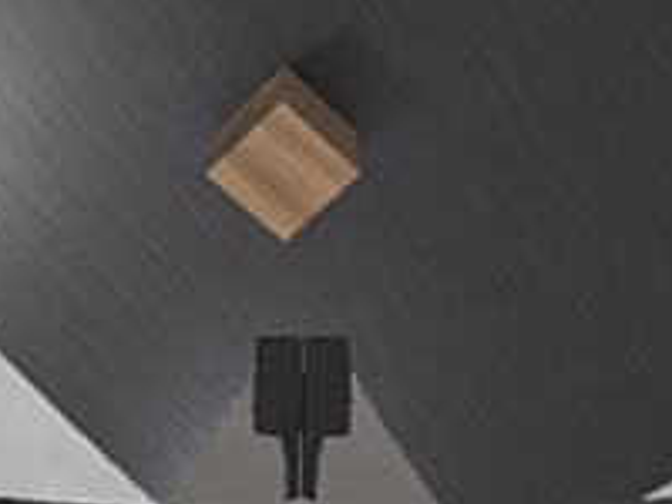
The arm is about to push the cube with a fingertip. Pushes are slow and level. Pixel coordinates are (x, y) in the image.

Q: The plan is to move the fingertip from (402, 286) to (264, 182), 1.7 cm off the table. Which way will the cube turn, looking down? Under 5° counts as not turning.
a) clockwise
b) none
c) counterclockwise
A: a
